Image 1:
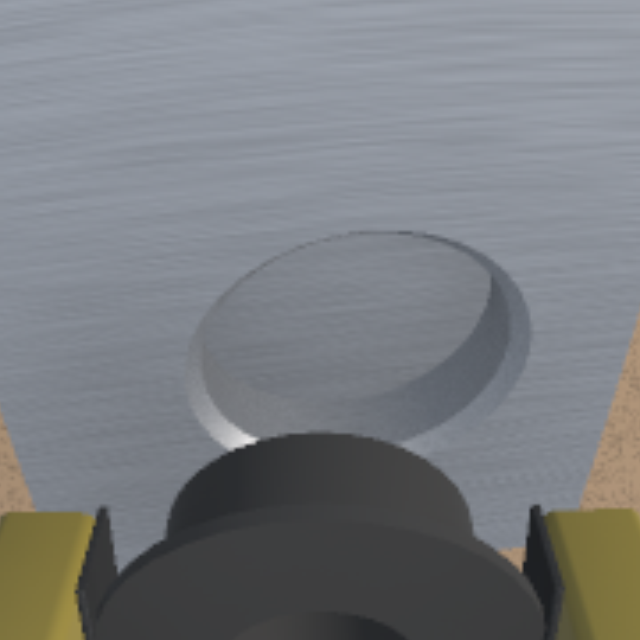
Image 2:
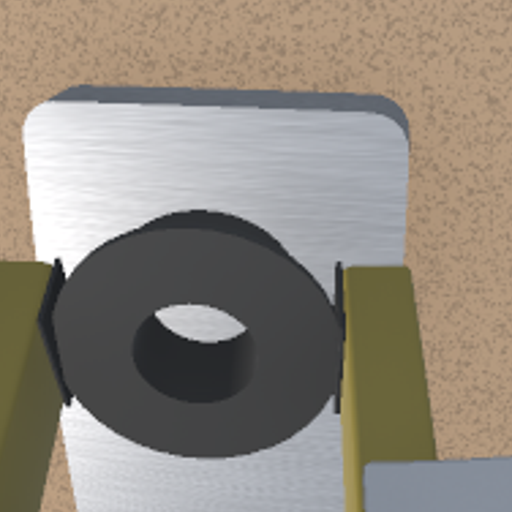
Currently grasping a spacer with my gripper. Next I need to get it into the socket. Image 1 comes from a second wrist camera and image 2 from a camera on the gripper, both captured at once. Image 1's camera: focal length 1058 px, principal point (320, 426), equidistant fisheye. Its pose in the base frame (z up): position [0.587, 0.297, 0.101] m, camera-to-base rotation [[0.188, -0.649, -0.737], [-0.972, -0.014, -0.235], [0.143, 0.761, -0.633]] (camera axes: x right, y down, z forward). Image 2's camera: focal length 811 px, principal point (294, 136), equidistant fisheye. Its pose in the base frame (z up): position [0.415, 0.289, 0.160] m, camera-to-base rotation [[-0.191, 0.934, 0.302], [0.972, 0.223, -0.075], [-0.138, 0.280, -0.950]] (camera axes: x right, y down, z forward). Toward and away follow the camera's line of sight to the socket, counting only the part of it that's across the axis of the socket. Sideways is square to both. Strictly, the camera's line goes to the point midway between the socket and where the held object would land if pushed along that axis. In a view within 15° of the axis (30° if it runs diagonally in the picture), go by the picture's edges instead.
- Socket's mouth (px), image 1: (361, 367)
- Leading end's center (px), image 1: (319, 542)
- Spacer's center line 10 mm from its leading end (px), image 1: (320, 611)
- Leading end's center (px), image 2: (204, 296)
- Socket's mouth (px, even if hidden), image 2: (191, 314)
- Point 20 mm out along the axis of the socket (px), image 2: (164, 365)
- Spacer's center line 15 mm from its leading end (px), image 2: (196, 346)
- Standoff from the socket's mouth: 15.0 mm
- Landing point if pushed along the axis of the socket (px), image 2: (222, 261)
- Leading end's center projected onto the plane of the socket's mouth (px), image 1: (302, 442)
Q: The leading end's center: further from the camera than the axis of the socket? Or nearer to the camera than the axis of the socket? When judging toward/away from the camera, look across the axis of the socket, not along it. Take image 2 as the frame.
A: Nearer
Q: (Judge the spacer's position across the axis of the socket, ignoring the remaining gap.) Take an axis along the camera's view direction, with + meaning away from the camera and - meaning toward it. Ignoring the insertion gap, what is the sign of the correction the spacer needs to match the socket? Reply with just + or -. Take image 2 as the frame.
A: +
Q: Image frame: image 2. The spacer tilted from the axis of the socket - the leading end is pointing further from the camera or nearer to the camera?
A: Nearer
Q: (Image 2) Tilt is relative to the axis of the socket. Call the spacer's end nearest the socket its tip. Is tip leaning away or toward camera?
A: toward
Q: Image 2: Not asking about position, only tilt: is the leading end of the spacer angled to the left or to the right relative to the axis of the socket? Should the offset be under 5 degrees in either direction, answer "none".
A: Left
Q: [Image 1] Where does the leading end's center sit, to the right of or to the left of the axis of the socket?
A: Left
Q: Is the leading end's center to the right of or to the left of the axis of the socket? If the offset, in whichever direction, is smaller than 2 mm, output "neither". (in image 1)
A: Left
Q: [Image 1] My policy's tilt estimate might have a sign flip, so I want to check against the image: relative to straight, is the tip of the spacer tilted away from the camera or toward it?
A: The tip is tilted away from the camera.
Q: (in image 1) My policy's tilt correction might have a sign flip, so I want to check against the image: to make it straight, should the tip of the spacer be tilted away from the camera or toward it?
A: The tip should be tilted toward the camera.
